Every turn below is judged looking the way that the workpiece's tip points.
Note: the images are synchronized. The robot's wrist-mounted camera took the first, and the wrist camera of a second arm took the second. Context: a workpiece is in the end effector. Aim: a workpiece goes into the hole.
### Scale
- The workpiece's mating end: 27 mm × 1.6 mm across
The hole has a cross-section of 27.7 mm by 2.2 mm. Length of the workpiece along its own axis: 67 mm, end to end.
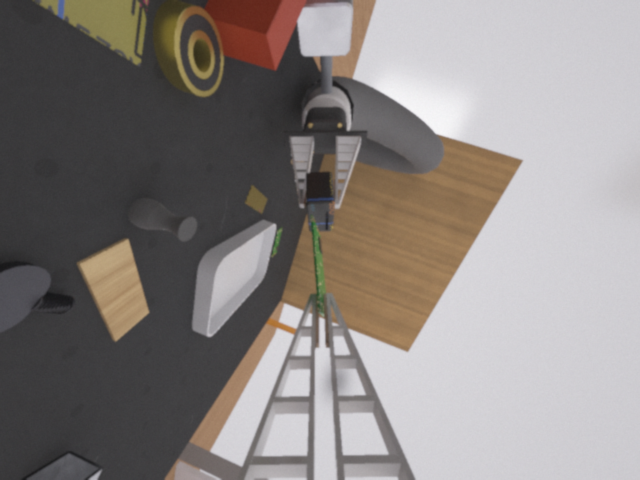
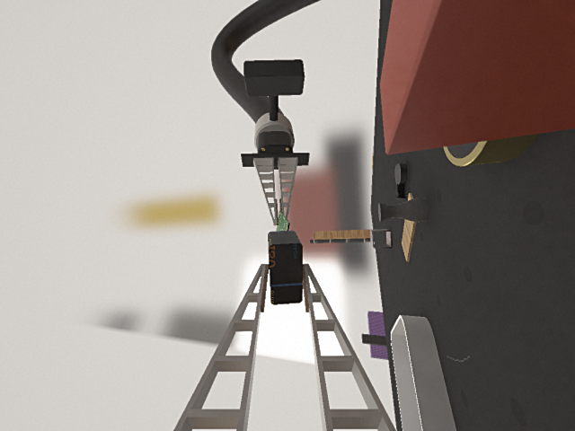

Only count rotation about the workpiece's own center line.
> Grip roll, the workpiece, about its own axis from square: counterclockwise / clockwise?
counterclockwise
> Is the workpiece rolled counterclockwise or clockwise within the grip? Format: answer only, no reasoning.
counterclockwise
